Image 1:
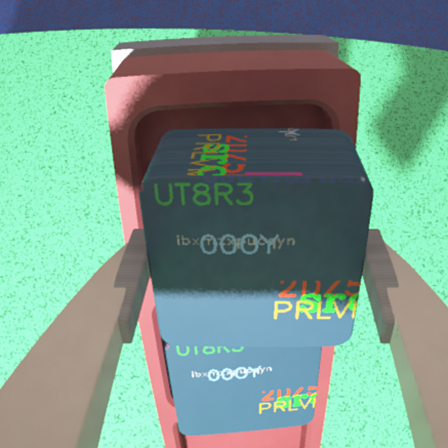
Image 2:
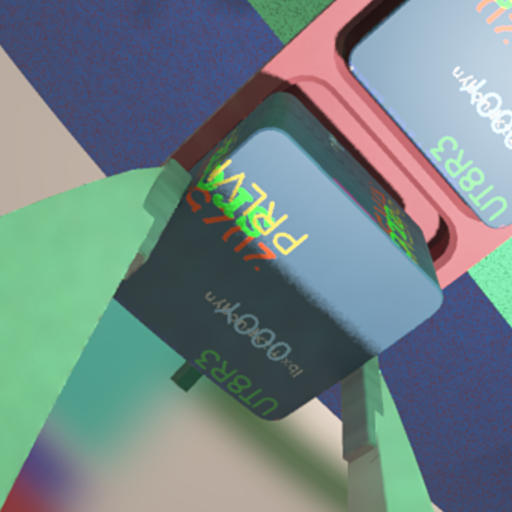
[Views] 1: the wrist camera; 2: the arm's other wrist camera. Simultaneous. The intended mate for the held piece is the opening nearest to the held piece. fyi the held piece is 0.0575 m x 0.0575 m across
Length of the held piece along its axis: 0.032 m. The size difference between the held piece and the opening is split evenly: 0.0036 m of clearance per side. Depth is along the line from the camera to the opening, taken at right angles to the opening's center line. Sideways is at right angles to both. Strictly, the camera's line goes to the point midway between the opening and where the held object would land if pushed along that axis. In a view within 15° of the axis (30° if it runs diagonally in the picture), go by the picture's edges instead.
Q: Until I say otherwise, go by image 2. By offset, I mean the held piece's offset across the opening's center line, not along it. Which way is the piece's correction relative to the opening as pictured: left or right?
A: Right
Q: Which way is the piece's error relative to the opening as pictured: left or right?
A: Left
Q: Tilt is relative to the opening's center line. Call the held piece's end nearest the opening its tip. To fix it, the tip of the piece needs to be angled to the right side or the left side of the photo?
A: It needs to be angled to the right side.
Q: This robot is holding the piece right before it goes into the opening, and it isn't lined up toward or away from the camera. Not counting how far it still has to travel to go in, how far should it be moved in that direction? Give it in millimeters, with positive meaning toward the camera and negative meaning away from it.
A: -1.4 mm
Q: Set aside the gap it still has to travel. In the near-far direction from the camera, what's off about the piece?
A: It's too near the camera.
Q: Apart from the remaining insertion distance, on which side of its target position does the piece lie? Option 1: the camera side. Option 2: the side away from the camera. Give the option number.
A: 1
